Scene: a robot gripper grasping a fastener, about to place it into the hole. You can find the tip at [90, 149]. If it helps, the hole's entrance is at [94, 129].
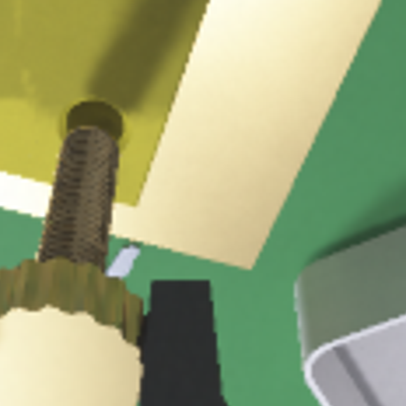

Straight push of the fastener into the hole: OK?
Yes. It's lined up and straight, so slide it straight in.
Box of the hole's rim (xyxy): [64, 103, 123, 153]
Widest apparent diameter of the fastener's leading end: 58 px
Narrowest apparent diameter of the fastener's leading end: 47 px
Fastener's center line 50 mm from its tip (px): [61, 322]
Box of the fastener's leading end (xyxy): [62, 125, 119, 173]
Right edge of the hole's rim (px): [123, 135]
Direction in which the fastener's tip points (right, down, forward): [-0.04, -0.64, 0.76]
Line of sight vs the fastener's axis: 33.5 degrees
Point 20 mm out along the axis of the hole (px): [84, 184]
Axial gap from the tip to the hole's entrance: 7.8 mm
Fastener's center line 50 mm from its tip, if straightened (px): [60, 322]
